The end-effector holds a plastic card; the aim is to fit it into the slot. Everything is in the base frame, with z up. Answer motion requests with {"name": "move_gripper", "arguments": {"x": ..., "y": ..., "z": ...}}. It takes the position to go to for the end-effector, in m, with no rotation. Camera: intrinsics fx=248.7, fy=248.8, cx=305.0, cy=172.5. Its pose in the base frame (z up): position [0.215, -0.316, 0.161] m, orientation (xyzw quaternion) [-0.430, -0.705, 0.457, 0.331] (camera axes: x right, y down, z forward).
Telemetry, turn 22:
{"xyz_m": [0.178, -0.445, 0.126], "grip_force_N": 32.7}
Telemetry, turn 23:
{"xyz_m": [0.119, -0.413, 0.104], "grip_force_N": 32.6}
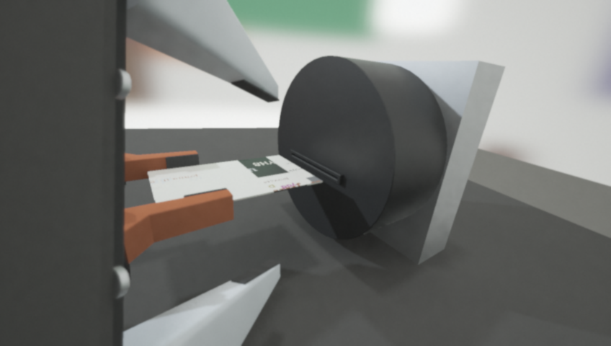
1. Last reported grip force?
32.6 N
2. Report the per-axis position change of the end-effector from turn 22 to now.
[-0.059, 0.032, -0.022]
